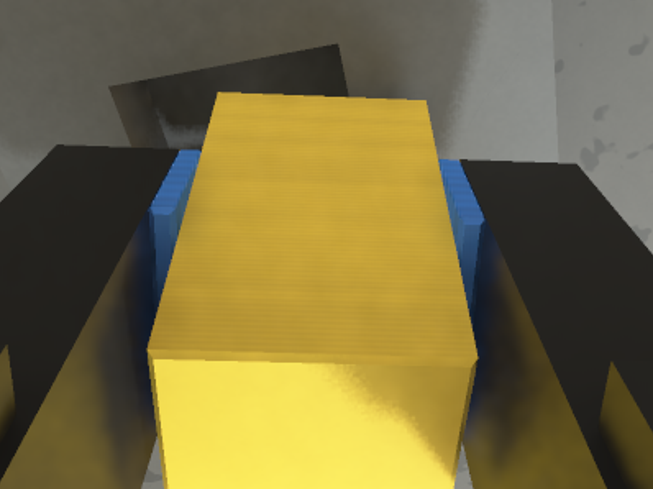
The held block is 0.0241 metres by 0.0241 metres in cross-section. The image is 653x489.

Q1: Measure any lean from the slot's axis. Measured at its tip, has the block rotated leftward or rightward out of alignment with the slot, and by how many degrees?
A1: Rightward, 2°

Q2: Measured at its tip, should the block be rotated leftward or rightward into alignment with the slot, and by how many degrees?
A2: Leftward, 2°

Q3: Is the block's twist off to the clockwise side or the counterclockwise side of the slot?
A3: clockwise

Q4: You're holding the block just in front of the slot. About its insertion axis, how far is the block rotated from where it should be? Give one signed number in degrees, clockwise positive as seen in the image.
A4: +13°

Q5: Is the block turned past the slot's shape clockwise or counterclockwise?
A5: clockwise

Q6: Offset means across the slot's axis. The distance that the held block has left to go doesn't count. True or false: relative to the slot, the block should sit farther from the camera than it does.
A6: False

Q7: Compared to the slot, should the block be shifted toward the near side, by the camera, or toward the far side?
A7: Toward the near side, 1.1 mm.

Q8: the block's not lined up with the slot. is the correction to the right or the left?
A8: to the left
